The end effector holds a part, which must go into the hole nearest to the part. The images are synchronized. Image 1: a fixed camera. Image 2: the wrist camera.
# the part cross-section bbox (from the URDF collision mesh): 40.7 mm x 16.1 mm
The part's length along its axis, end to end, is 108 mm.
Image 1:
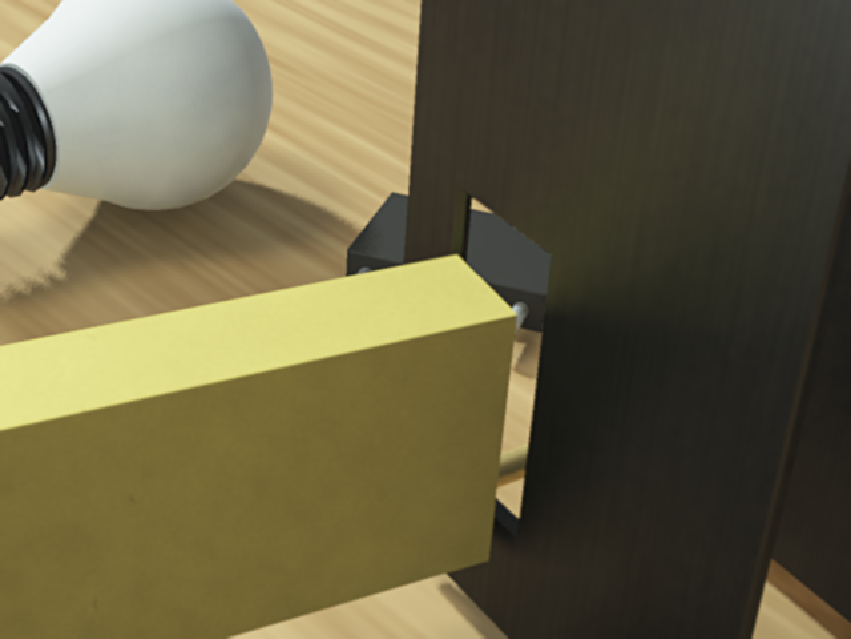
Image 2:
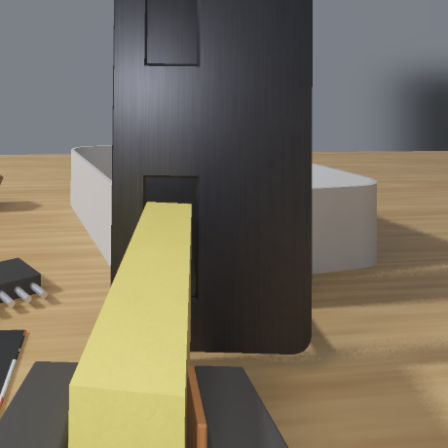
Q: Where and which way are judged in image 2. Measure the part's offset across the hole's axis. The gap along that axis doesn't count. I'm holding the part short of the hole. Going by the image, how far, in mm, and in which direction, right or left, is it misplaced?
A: 2 mm, left
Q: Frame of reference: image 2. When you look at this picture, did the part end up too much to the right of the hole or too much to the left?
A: left
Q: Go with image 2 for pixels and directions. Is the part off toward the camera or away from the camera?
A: away from the camera
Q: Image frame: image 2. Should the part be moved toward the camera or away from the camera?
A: toward the camera
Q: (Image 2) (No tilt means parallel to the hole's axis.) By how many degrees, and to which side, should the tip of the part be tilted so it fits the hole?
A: 6.3° to the left
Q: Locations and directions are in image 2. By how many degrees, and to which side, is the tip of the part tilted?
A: 6.3° to the right
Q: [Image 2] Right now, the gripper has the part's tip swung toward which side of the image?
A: Right
